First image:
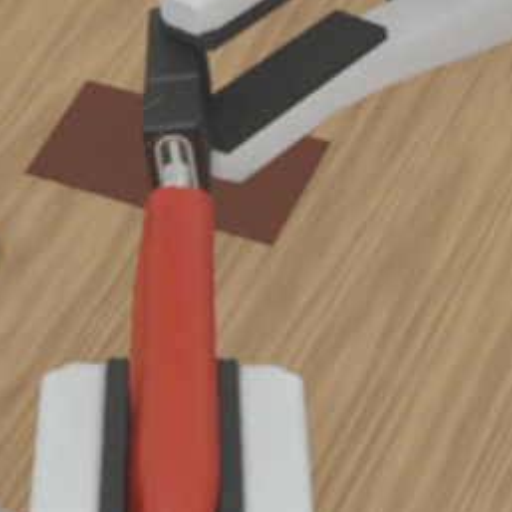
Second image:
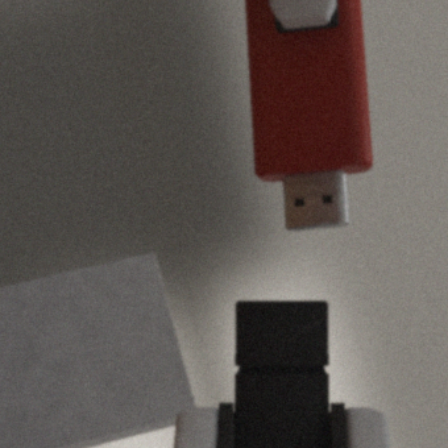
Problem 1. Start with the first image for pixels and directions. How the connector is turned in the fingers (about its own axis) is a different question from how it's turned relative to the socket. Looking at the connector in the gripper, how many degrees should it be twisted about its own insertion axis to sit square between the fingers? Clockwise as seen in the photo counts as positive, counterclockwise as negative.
-7.1°
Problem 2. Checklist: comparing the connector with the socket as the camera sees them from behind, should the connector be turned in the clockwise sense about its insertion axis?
No
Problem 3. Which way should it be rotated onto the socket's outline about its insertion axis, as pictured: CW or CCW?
CCW
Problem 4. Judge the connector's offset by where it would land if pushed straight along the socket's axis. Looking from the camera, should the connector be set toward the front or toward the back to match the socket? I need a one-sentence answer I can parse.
It should be set toward the back.
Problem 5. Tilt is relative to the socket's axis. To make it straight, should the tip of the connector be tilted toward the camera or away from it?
The tip should be tilted 3.3° away from the camera.
